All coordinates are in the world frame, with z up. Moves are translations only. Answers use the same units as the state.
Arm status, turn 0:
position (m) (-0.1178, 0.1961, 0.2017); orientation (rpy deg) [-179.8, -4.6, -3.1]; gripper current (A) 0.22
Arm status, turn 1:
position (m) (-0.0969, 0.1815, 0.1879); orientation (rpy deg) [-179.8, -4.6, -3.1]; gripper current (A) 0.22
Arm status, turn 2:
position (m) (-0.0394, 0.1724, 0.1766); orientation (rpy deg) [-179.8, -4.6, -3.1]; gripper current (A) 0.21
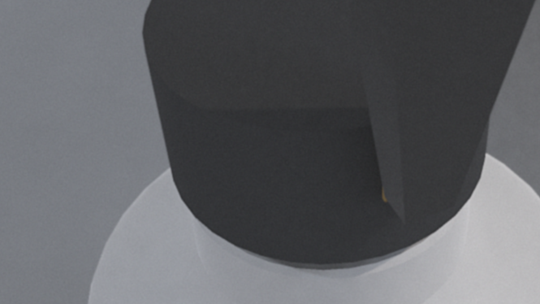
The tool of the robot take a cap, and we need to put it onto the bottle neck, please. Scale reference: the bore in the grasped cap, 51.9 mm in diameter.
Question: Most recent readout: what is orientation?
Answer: [-179.8, -4.6, -3.1]

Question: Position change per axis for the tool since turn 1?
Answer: (0.0575, -0.0091, -0.0113)

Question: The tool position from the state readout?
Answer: (-0.0394, 0.1724, 0.1766)
